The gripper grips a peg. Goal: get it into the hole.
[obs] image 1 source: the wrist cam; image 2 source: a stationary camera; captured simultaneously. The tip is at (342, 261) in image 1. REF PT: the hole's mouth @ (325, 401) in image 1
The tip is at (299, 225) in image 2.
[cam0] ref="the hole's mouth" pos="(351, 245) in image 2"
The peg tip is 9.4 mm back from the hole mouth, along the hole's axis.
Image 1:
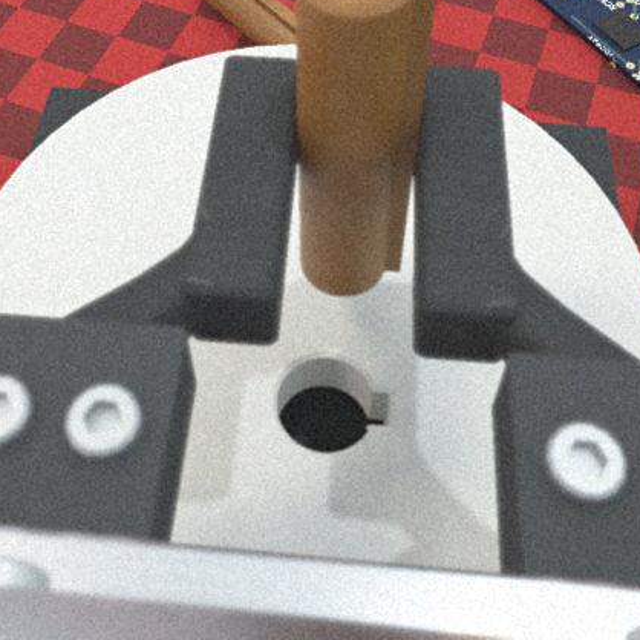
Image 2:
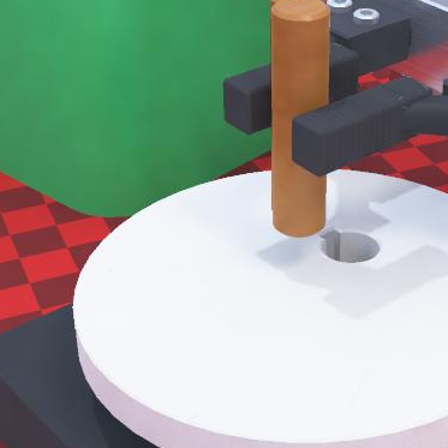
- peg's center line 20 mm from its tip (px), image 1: (347, 151)
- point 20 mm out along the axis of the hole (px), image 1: (333, 313)
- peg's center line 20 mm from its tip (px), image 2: (299, 129)
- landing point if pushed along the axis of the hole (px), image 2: (299, 267)
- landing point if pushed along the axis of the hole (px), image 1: (339, 303)
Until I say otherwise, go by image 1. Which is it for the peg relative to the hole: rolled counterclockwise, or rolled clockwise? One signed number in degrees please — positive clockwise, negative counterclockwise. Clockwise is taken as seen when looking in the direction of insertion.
0
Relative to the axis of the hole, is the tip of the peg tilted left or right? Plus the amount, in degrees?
1 deg right
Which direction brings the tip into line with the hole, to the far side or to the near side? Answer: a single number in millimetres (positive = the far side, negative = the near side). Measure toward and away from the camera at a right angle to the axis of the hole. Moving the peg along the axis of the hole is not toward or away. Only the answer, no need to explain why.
-12.5
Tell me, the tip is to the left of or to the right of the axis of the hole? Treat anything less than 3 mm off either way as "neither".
neither
